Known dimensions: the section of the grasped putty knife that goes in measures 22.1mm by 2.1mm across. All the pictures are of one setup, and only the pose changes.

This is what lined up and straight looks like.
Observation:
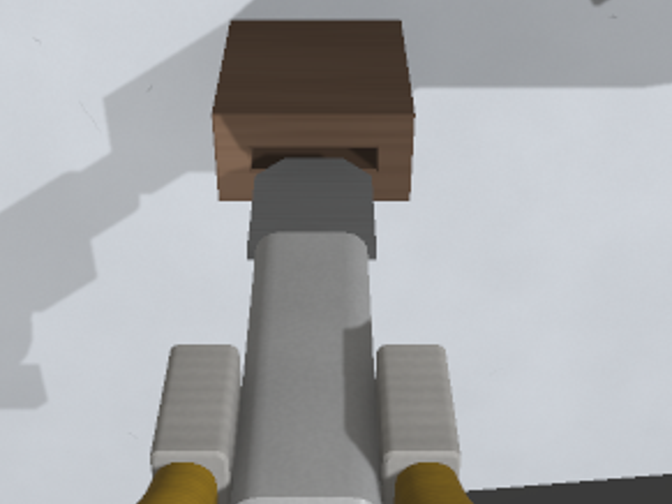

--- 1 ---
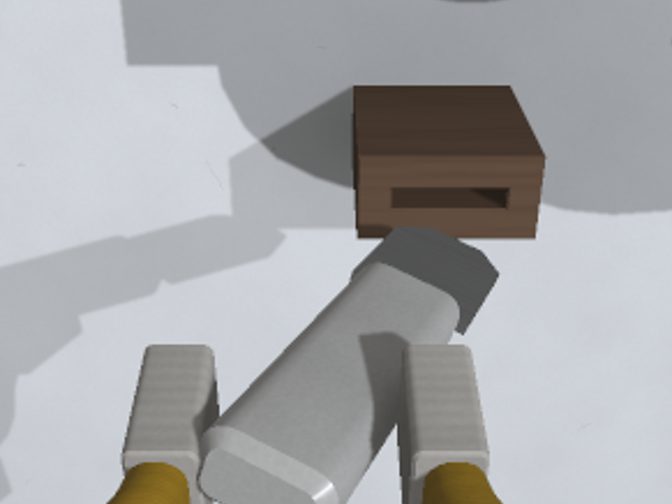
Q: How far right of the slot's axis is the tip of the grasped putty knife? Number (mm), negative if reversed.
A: -0.8
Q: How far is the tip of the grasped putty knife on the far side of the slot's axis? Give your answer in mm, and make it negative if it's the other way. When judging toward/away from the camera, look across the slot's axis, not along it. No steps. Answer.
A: +2.8
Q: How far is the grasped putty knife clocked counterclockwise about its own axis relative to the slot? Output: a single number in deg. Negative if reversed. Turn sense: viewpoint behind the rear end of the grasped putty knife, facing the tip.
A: -17

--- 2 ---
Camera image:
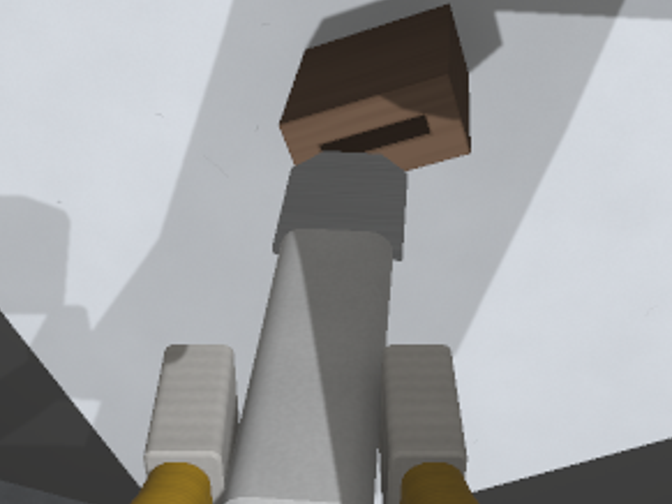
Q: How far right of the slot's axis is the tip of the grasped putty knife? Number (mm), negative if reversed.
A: -4.0
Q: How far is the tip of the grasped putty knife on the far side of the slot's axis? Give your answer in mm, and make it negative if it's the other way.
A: -8.2
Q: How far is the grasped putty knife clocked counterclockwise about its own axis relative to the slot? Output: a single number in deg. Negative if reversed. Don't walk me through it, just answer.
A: -20

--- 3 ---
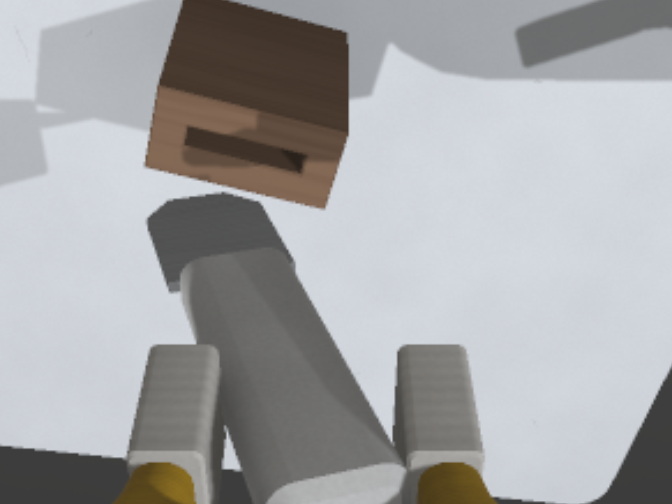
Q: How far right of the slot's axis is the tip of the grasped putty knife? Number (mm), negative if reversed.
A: -7.9
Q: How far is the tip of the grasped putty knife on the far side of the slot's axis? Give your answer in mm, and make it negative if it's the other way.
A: +5.6
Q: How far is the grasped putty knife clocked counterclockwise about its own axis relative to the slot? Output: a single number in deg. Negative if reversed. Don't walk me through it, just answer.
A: +15

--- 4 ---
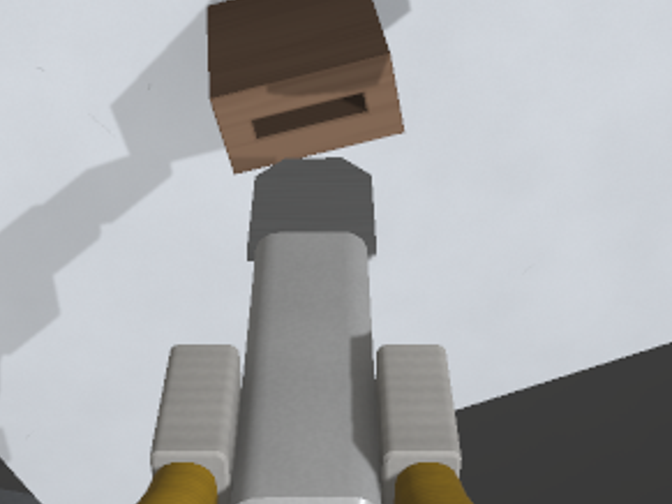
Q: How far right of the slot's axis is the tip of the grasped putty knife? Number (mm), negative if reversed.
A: -0.7
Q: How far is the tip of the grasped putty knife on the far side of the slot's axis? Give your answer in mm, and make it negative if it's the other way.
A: -2.4
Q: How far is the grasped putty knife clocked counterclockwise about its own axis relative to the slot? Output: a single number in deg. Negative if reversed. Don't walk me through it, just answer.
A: -12

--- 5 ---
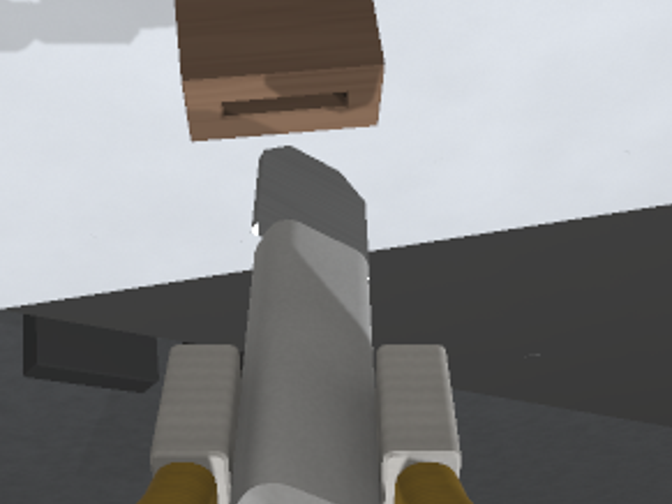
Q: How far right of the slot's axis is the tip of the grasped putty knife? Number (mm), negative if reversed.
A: +4.2
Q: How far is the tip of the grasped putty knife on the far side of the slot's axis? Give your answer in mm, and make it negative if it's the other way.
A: +2.9
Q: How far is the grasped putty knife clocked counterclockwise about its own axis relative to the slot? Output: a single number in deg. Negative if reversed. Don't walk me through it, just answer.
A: -30

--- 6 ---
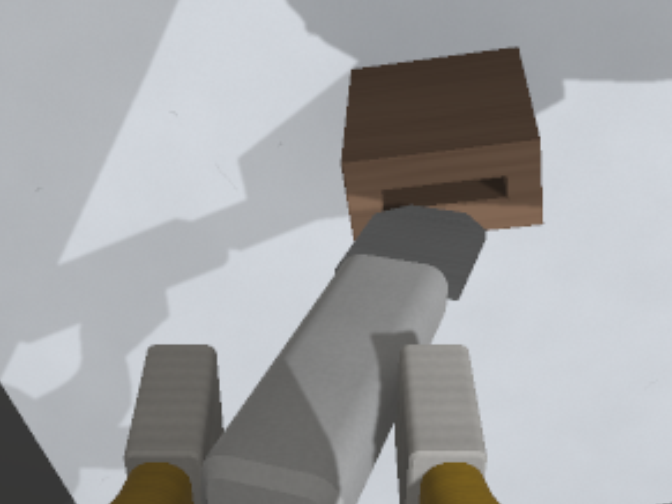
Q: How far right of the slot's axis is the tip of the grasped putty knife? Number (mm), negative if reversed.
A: -1.2
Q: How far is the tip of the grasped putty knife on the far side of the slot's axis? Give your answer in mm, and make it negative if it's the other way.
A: +1.9
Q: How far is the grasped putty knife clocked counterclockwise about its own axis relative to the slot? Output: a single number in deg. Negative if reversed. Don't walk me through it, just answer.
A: -9

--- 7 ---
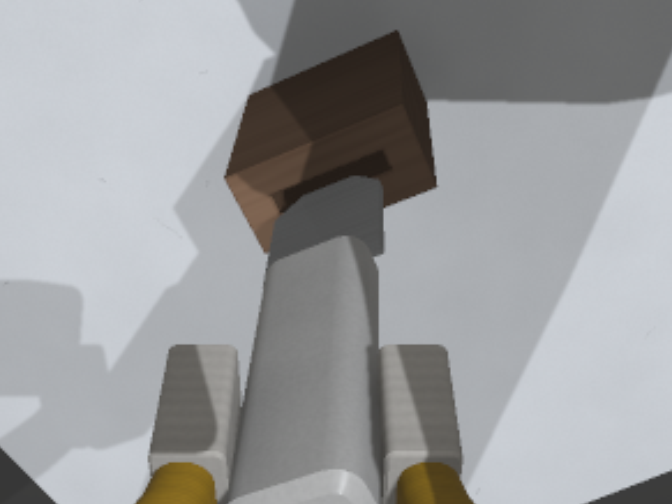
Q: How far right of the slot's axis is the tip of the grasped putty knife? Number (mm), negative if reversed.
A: -0.1
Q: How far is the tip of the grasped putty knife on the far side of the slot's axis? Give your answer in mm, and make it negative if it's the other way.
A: -0.1
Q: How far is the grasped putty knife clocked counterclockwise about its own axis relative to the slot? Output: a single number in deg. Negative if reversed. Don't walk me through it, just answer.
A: 0
